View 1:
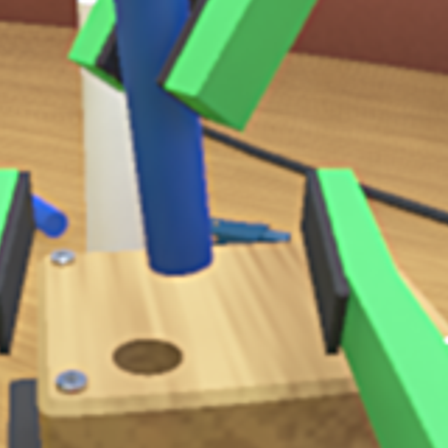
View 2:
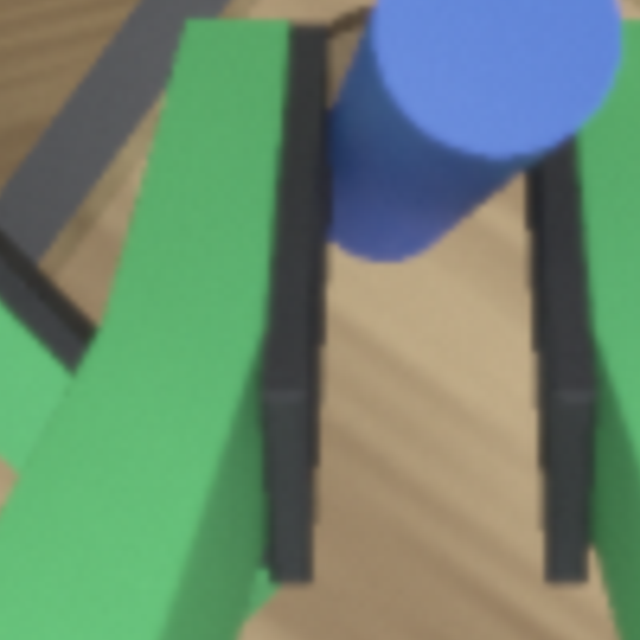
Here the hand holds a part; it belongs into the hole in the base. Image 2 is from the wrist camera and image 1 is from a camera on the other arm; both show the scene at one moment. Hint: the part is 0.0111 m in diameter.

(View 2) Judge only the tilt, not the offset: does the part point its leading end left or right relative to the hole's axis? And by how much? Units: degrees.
3° left
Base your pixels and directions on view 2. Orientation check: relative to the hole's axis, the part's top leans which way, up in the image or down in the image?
Up
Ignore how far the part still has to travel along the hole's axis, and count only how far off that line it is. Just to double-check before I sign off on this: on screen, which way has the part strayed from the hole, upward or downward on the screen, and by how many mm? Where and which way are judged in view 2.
Downward, 7.6 mm
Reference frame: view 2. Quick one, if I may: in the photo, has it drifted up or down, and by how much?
Down, 7.6 mm
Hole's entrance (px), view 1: (147, 356)
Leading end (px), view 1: (180, 261)
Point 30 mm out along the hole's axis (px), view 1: (147, 188)
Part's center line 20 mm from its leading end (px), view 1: (167, 147)
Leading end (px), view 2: (383, 185)
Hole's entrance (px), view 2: (377, 84)
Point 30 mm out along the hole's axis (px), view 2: (387, 70)
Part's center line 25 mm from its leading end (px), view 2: (414, 143)
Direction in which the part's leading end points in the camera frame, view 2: [-0.09, 0.10, 0.99]
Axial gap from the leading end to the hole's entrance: 15.2 mm
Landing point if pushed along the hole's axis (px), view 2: (378, 182)
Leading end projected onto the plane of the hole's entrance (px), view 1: (179, 340)
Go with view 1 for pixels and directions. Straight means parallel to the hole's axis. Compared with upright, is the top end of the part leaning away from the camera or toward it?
toward
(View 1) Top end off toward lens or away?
toward
